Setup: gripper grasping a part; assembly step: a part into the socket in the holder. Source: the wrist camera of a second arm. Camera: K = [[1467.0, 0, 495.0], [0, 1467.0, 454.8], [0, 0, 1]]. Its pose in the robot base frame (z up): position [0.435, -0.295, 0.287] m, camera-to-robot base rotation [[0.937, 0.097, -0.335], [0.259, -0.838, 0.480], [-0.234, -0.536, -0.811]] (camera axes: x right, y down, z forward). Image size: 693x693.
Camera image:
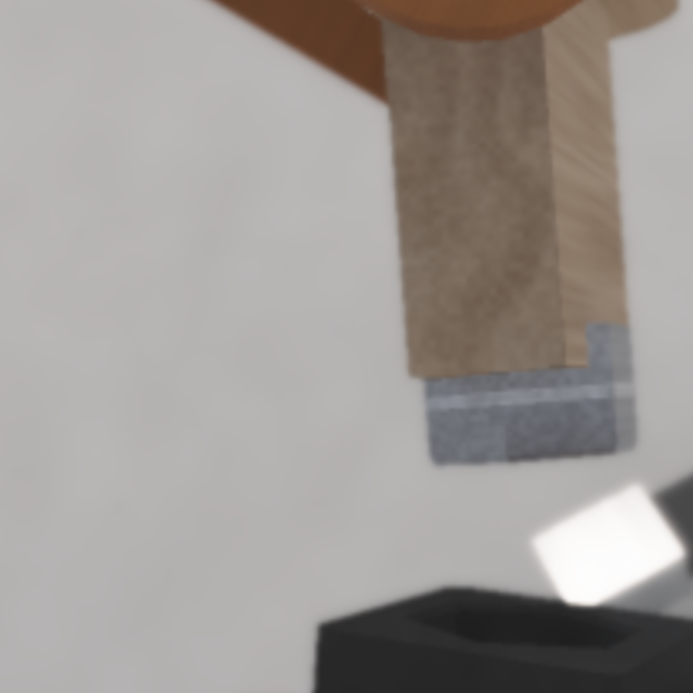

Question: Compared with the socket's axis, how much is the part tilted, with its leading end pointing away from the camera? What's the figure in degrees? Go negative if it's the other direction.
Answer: -2
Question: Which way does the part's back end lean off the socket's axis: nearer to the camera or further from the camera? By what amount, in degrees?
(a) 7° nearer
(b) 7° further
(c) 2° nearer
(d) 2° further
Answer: d
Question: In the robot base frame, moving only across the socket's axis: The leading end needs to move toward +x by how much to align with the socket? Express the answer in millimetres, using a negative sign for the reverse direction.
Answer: 0.2
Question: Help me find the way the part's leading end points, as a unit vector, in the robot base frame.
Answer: [0.16, -0.80, -0.57]
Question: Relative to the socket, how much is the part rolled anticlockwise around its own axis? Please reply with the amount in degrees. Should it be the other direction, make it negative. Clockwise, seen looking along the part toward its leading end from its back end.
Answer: 6
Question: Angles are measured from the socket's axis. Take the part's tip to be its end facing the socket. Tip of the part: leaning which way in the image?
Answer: Right
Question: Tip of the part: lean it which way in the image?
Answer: Left
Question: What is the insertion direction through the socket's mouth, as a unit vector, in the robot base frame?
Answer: [0.00, -0.82, -0.57]
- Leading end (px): (536, 458)
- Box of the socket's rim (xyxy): [416, 603, 631, 646]
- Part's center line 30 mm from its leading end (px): (506, 45)
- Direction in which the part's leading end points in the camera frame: [0.07, 1.00, 0.03]
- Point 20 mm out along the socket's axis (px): (546, 350)
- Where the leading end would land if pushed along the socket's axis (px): (523, 622)
